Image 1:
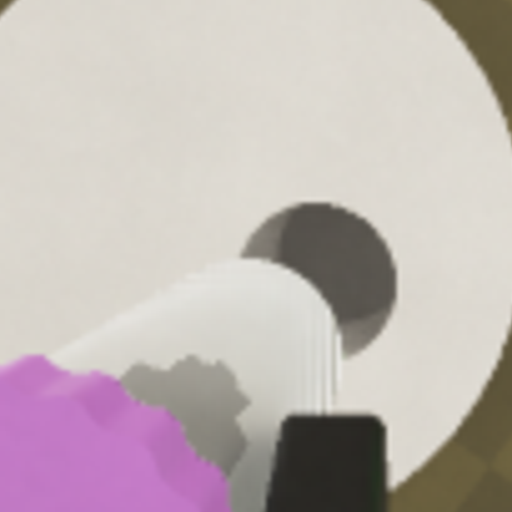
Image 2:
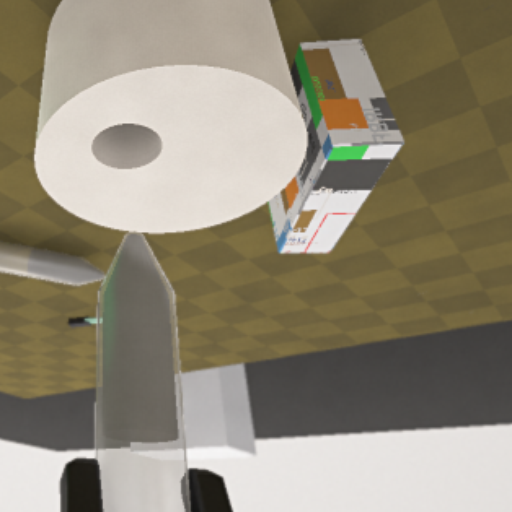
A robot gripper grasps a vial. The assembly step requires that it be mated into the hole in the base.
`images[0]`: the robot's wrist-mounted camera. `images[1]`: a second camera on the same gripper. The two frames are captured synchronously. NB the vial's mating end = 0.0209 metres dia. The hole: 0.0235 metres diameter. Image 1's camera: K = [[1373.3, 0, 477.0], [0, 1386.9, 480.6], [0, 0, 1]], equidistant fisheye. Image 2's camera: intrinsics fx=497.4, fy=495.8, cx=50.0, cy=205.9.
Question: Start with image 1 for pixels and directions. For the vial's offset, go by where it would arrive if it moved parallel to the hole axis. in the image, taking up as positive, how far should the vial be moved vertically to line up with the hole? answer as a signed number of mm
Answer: +1 mm
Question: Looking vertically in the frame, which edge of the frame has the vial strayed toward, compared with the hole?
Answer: The bottom edge
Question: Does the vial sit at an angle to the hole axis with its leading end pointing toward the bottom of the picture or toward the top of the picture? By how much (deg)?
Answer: 0°
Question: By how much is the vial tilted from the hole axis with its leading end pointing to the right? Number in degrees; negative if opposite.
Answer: 0
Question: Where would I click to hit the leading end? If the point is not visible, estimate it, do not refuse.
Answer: (271, 329)
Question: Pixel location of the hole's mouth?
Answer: (315, 284)
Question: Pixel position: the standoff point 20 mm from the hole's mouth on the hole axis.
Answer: (297, 302)
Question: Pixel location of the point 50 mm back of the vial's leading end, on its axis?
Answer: (184, 421)
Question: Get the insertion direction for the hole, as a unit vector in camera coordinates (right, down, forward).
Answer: [0.00, -0.26, 0.97]
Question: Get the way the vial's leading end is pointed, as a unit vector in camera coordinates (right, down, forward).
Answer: [0.00, -0.26, 0.97]
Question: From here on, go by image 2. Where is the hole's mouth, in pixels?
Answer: (126, 147)
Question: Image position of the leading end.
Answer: (134, 235)
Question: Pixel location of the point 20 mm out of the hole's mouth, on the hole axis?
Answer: (127, 196)
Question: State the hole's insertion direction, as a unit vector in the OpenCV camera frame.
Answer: [0.07, -0.83, 0.55]
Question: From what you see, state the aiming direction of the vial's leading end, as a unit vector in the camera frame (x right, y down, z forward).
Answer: [0.07, -0.83, 0.55]
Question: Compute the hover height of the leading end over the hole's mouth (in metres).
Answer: 0.035 m
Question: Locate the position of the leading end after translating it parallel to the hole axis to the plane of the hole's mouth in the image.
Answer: (131, 145)
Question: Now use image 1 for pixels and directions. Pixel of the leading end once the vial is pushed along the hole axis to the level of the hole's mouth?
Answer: (306, 293)
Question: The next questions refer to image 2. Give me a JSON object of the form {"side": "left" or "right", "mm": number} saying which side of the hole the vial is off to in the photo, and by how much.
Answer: {"side": "right", "mm": 2}
